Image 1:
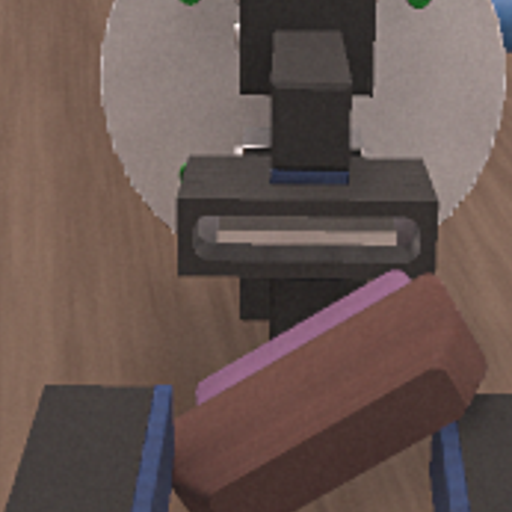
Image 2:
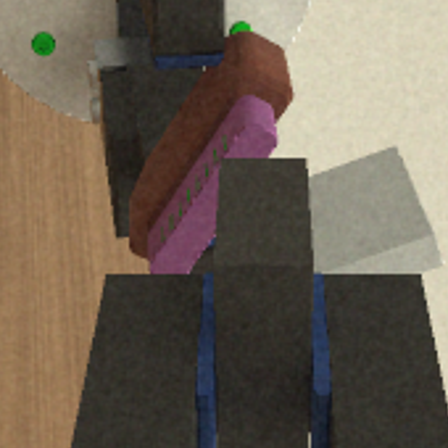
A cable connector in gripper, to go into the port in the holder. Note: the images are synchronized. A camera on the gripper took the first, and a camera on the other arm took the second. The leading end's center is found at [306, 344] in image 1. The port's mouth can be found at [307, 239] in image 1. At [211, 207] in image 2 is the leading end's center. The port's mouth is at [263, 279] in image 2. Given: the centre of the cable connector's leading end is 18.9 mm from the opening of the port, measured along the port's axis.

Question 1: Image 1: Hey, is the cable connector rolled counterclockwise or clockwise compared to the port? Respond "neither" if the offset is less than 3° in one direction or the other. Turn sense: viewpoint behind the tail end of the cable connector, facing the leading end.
counterclockwise
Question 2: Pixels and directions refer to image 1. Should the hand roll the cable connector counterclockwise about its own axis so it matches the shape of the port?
no
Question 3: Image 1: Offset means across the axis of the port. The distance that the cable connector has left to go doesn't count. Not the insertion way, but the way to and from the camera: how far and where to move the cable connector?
7 mm closer to the camera
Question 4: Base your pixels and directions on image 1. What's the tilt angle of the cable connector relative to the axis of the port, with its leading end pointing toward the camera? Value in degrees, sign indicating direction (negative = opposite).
+5
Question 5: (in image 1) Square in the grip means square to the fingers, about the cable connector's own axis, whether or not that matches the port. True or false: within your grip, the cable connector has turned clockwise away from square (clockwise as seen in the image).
False
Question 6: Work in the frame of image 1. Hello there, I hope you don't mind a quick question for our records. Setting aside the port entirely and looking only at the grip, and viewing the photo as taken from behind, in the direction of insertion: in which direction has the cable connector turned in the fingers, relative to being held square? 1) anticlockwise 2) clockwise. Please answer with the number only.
1
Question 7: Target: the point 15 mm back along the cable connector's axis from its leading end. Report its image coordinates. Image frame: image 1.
[322, 404]
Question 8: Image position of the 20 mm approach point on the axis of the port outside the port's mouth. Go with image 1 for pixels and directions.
[309, 288]
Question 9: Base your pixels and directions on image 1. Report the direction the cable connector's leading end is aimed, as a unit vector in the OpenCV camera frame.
[-0.11, -0.43, 0.90]
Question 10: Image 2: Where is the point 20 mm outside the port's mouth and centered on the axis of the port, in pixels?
[263, 202]
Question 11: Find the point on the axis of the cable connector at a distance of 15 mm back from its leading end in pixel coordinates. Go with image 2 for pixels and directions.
[206, 148]
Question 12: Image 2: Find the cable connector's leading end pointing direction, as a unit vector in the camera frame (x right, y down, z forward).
[0.08, 0.58, -0.81]
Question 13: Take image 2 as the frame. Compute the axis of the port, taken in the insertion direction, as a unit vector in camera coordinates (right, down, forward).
[0.00, 0.49, -0.87]
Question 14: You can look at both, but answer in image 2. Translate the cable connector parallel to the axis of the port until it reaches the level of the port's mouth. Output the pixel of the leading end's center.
[206, 280]
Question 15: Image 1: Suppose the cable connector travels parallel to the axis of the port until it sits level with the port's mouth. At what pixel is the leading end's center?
[304, 293]
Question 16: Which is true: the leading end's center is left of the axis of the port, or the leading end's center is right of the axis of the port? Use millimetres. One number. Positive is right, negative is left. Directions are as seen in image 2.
-7
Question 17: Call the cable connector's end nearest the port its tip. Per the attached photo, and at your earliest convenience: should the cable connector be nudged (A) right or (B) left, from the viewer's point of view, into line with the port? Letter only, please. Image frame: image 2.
A
